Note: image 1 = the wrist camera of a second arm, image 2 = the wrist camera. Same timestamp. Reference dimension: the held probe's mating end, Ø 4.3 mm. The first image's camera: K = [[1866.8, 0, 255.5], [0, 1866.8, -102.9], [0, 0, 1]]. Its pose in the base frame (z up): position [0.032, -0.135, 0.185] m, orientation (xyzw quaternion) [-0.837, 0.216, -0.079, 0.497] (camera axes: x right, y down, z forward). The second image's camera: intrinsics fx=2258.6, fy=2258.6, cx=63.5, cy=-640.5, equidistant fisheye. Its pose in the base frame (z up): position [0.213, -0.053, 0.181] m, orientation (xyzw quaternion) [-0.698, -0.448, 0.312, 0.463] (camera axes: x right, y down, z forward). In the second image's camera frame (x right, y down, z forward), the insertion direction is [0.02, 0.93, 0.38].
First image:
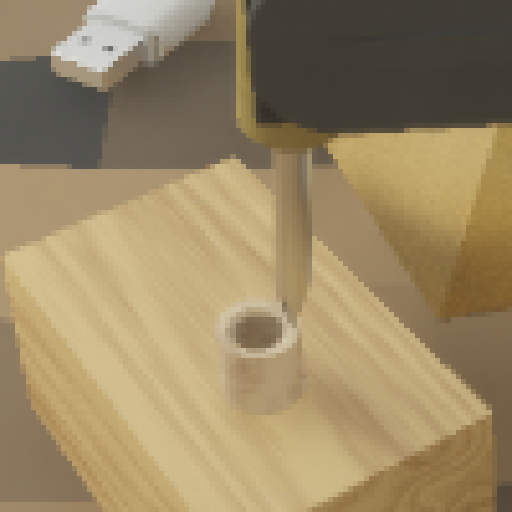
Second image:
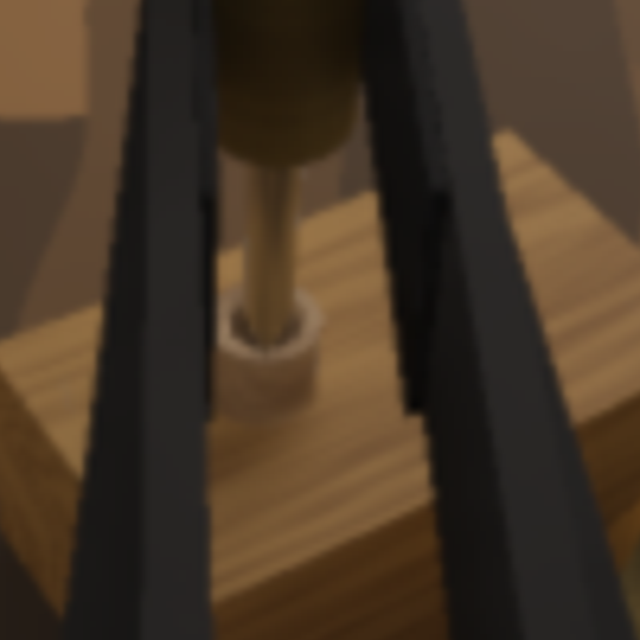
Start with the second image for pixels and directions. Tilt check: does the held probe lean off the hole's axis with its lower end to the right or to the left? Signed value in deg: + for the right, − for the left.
-0.2
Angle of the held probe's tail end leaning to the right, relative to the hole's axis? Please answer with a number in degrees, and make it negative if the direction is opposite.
0.2
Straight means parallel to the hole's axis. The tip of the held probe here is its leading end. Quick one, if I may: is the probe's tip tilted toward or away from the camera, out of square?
Away
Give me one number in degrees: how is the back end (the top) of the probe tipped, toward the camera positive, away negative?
+4.2°
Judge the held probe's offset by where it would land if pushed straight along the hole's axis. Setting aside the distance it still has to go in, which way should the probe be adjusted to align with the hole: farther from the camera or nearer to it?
Farther
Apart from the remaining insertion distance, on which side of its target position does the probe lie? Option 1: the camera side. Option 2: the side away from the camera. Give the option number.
1
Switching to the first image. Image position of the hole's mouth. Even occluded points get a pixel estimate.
(258, 328)
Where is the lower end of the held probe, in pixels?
(292, 325)
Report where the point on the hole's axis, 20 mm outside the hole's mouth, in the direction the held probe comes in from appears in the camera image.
(243, 192)
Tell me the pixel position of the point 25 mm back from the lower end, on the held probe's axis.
(292, 152)
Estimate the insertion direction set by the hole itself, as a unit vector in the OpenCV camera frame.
[0.08, 0.87, 0.49]
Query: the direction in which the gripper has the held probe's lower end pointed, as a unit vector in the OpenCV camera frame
[0.01, 0.87, 0.50]
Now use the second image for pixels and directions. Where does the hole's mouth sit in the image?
(264, 319)
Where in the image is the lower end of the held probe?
(265, 351)
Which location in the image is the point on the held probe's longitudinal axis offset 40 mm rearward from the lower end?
(283, 16)
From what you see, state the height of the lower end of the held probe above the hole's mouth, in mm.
0 mm
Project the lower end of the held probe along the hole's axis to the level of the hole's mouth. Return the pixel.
(264, 352)
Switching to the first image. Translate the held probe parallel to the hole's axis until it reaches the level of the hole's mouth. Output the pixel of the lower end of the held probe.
(292, 326)
